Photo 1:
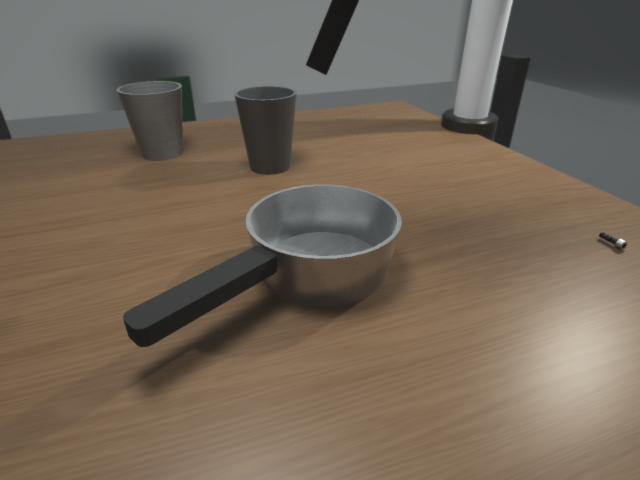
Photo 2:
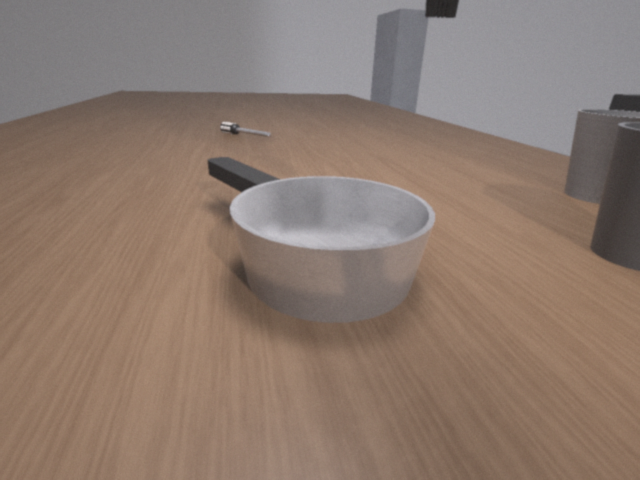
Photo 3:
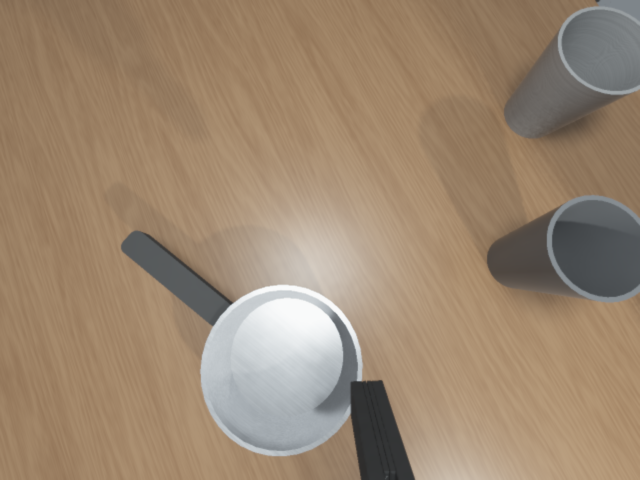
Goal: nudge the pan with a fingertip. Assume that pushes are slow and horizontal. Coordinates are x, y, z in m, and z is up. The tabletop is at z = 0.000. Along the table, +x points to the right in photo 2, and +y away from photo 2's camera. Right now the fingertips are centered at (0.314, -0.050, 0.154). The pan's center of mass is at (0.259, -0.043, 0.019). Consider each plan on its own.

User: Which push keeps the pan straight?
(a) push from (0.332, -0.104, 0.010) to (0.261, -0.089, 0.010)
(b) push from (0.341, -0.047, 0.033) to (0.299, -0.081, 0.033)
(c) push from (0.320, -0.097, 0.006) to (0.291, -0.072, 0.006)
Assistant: (c)
